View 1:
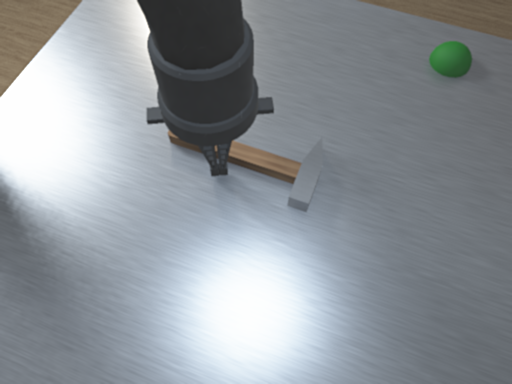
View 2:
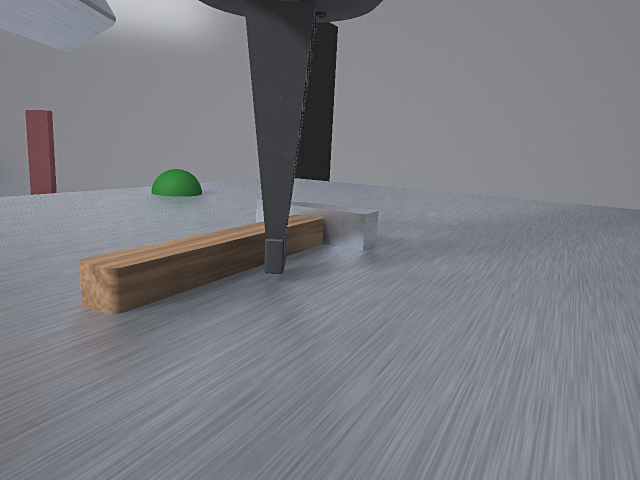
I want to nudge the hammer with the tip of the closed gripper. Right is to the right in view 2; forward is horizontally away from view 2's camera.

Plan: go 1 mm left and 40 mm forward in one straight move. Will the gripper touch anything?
Yes
